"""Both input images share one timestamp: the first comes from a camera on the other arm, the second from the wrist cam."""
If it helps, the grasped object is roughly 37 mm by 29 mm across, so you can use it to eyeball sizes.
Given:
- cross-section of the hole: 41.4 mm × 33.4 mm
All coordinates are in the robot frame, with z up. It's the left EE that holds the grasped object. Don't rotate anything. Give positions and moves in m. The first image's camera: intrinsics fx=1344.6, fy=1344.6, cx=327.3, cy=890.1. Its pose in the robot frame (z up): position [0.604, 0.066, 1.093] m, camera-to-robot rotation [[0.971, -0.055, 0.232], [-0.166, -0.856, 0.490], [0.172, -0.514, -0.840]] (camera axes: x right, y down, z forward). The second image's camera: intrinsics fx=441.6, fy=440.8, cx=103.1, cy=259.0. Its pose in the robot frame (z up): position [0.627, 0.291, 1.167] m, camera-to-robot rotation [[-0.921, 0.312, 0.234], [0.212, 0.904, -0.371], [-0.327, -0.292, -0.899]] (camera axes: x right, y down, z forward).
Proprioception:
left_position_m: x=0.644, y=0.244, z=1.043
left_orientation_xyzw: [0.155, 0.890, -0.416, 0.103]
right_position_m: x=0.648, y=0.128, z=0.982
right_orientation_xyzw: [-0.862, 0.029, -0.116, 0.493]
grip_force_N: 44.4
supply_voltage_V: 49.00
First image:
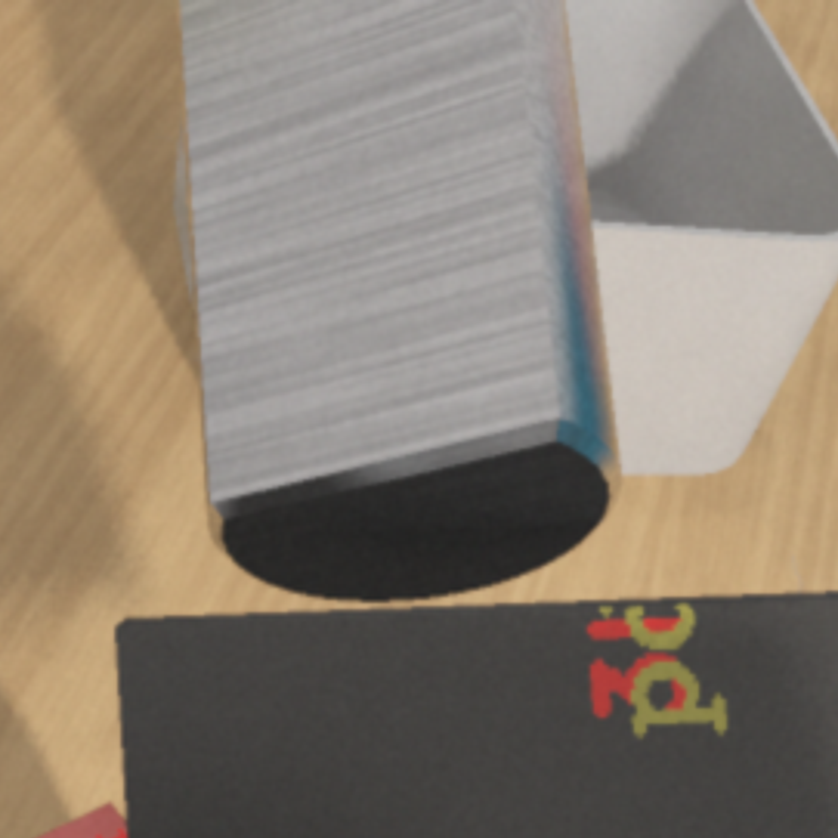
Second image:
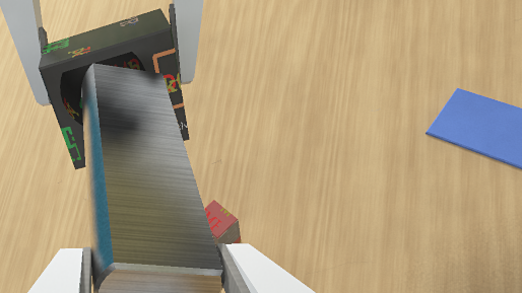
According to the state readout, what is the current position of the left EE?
x=0.644, y=0.244, z=1.043
